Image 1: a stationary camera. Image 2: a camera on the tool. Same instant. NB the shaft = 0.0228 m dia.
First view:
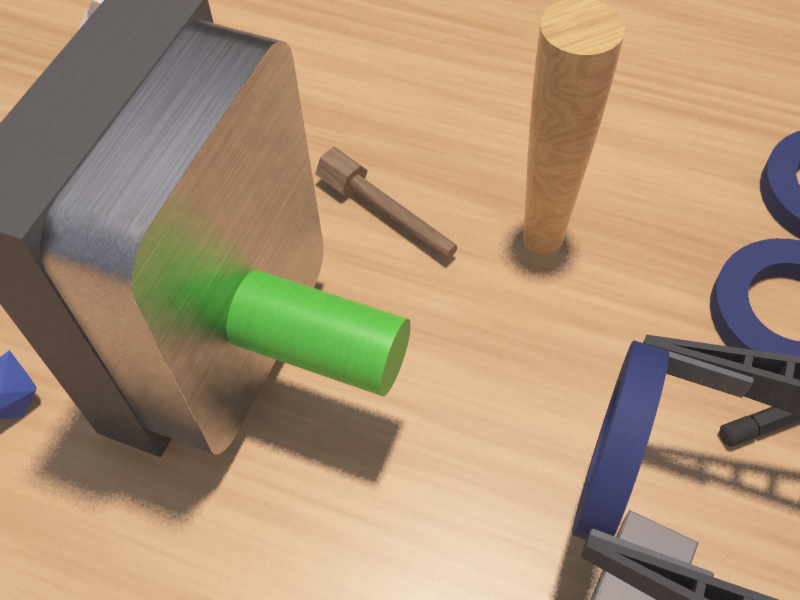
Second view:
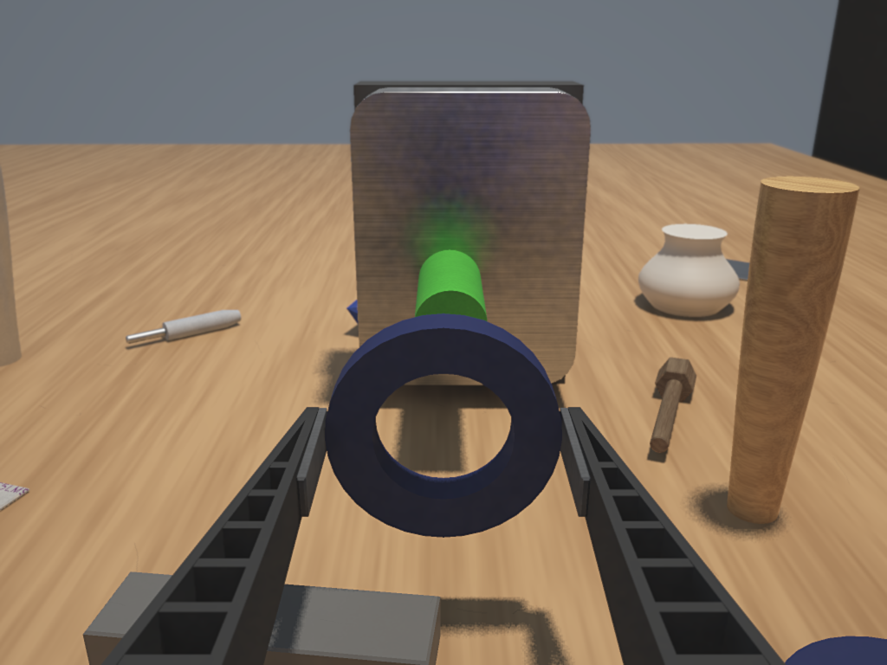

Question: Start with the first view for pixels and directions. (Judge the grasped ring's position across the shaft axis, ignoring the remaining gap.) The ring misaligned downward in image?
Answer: Yes

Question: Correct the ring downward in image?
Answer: No
